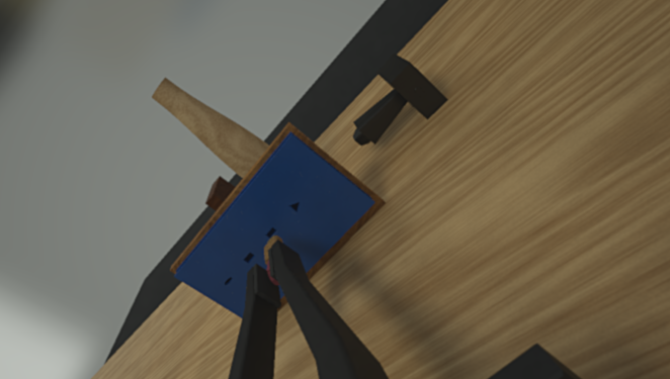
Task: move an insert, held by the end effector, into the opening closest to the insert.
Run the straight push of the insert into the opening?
Yes. It's lined up and straight, so push it straight in.

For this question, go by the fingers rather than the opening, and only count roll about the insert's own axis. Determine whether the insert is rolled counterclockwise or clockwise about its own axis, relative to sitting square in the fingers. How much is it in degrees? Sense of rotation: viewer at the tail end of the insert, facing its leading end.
Unclear from this view: probably between 20° clockwise and 8° counterclockwise. A closer look or another angle would help.

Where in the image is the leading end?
(272, 239)

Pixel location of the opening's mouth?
(271, 233)

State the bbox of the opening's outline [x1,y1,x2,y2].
[265, 227, 277, 238]

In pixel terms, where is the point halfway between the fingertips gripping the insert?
(272, 264)

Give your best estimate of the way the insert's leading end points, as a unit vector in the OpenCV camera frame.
[-0.03, -0.43, 0.90]

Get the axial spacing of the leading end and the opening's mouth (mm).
7.5 mm

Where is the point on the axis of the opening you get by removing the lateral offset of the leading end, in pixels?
(272, 239)
